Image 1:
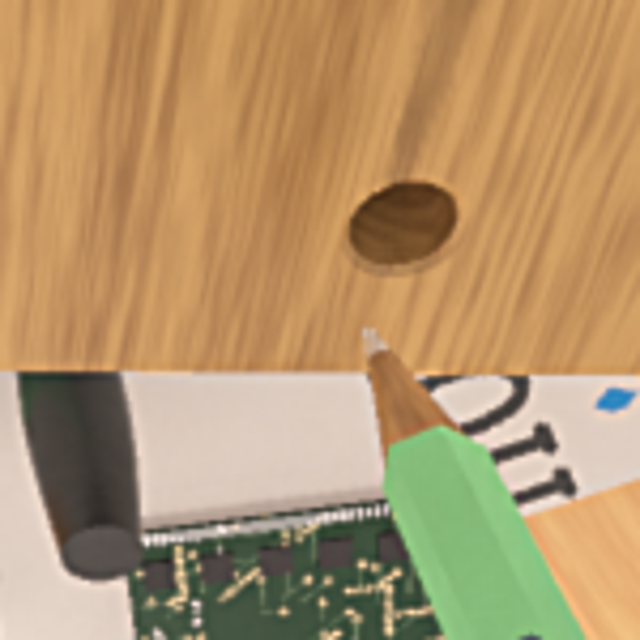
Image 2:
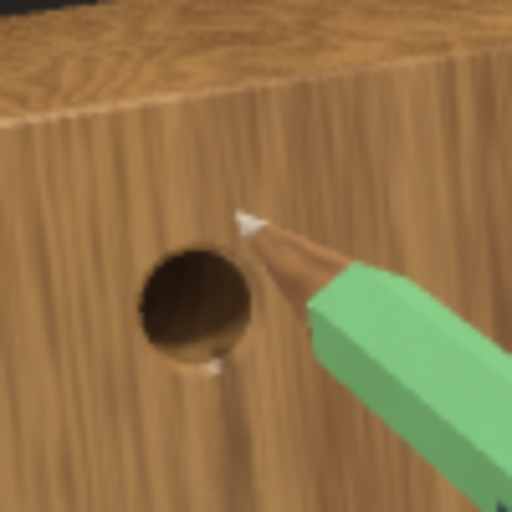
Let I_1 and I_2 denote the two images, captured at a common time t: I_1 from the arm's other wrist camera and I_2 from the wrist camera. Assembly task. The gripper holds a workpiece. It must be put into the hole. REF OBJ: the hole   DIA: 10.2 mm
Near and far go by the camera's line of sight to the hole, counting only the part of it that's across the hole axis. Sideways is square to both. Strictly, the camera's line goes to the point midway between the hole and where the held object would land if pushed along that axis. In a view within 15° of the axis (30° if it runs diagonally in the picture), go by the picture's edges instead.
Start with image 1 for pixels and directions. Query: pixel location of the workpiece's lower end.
(367, 330)
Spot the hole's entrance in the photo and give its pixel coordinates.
(405, 229)
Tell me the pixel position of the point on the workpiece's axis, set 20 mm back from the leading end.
(429, 459)
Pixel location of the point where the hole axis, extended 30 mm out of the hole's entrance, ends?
(515, 450)
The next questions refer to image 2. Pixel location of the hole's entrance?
(199, 310)
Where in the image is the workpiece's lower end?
(239, 217)
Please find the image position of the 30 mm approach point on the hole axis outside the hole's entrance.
(353, 437)
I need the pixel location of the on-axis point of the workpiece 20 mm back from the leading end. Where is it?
(354, 313)
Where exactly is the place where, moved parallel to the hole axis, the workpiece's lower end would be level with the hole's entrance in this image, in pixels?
(219, 204)
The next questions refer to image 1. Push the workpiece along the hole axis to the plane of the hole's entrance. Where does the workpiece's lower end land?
(355, 301)
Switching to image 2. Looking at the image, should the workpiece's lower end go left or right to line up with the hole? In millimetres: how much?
1.6 mm left
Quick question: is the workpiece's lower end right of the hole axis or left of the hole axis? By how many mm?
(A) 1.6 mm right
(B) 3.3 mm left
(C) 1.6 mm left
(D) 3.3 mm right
A
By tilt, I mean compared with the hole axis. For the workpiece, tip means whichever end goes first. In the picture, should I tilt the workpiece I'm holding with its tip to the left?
No
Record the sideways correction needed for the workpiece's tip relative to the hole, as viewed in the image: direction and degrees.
Right, 2.7°
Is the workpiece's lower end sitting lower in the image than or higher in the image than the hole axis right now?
Higher
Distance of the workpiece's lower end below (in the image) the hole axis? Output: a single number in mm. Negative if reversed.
-9.3
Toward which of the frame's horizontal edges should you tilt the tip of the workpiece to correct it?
Toward the bottom edge
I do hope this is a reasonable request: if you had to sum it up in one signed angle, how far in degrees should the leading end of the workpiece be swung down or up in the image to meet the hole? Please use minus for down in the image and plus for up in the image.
-6.1°
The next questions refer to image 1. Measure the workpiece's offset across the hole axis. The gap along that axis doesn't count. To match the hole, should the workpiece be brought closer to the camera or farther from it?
Closer
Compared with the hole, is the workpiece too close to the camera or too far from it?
Too far
